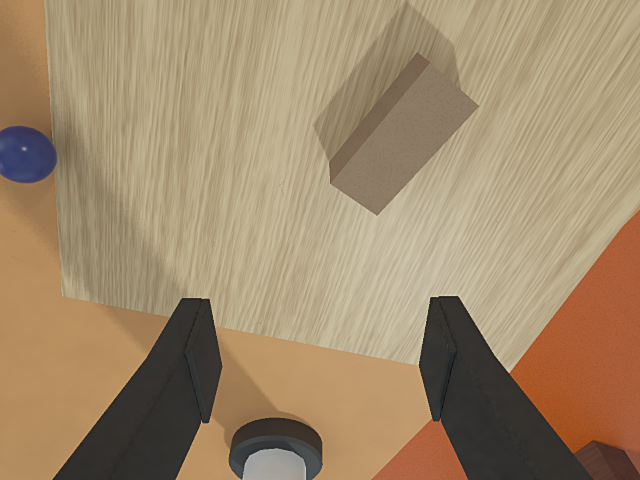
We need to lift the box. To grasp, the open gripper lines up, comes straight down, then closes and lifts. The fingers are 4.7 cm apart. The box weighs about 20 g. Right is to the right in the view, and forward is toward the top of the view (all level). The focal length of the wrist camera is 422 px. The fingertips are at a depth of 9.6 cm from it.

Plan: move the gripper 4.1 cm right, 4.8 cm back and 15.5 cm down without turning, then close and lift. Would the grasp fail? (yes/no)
yes
